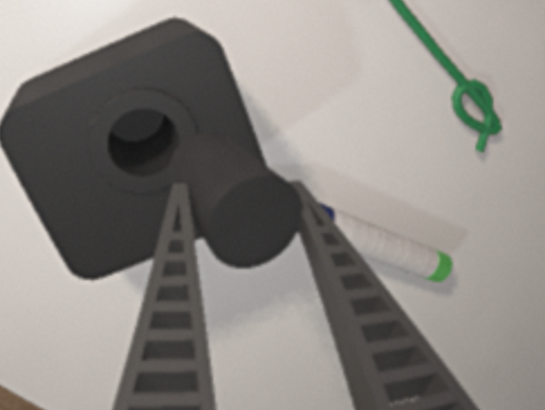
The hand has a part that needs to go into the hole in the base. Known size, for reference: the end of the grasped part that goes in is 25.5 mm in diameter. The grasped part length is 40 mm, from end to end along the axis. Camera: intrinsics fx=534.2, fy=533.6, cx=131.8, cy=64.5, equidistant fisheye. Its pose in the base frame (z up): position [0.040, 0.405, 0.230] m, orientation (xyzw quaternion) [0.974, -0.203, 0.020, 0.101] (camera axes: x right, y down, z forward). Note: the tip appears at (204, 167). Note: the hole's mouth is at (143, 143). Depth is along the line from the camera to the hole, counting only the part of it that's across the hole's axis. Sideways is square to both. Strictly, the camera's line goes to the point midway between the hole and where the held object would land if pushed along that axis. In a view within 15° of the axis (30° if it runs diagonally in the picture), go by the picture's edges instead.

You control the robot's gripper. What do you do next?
Tilt the part's back end 6.8 deg left and 3.5 deg to the near side, pivoting on its tip. Shift the part 16 mm left and 7 mm to the near side. Then slide it straight in.

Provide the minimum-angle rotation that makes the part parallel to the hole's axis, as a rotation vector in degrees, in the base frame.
[-3, -7, 0]

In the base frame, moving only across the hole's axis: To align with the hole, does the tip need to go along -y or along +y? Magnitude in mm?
7 mm +y

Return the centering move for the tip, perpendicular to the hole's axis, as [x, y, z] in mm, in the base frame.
[-15.6, 7.2, 0.0]

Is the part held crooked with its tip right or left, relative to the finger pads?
left

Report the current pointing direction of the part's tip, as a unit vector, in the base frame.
[-0.12, 0.06, -0.99]

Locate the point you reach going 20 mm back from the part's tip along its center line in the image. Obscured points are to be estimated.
(227, 192)

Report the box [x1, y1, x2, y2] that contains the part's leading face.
[168, 132, 238, 200]

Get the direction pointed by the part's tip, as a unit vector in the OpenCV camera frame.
[-0.21, -0.19, 0.96]

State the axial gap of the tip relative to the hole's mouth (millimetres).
24

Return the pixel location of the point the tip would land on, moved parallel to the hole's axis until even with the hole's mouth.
(190, 142)

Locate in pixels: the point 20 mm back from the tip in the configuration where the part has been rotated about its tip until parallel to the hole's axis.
(219, 192)
